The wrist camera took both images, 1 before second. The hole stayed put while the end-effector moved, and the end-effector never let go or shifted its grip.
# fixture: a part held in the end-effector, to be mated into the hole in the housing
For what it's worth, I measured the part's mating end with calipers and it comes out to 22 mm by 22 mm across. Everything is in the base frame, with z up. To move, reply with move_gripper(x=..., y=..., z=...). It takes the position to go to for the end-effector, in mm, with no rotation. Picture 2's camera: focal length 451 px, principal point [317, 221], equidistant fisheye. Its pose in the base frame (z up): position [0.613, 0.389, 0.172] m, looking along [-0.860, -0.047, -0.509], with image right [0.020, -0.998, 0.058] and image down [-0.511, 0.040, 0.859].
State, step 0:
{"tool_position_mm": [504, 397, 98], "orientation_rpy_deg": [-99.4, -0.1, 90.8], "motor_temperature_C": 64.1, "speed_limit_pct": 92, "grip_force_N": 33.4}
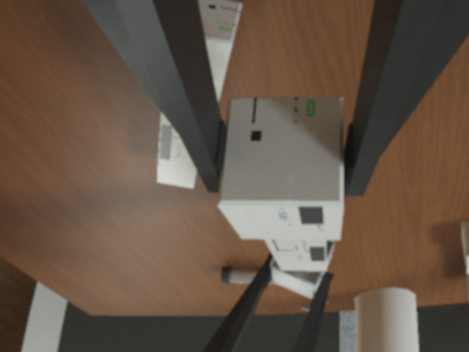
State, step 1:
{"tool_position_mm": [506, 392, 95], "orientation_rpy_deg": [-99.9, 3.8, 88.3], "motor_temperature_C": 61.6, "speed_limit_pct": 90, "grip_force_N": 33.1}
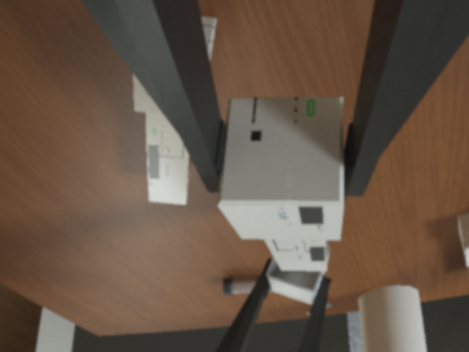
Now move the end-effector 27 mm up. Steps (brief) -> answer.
Now at [506, 392, 95]
Move by [0, 0, 27]
x: 506 + 0 = 506
y: 392 + 0 = 392
z: 95 + 27 = 122
Final answer: move_gripper(x=506, y=392, z=122)
